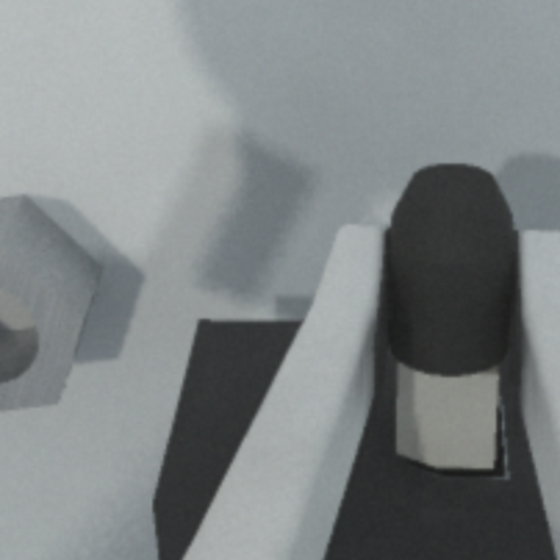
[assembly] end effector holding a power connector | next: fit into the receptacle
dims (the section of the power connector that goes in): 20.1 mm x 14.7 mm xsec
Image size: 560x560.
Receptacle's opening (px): (454, 435)
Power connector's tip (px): (445, 429)
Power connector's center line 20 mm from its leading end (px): (449, 319)
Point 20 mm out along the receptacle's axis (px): (458, 329)
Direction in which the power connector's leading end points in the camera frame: [0.00, 0.87, 0.50]
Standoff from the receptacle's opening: 1.6 mm
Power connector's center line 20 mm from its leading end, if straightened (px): (449, 322)

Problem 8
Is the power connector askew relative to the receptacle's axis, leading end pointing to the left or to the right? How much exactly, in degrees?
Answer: 0 degrees

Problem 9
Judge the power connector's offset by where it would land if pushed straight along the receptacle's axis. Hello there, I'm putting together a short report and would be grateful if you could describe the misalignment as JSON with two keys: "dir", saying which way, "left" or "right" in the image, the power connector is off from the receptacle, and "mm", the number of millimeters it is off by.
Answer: {"dir": "left", "mm": 1.4}

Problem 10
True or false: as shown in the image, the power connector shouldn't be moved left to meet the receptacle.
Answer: True

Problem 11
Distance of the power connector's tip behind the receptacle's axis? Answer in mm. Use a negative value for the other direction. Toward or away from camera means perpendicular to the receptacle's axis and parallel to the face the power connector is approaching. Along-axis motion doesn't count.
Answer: -0.6

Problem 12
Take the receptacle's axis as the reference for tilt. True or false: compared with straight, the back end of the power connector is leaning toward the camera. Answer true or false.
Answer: false
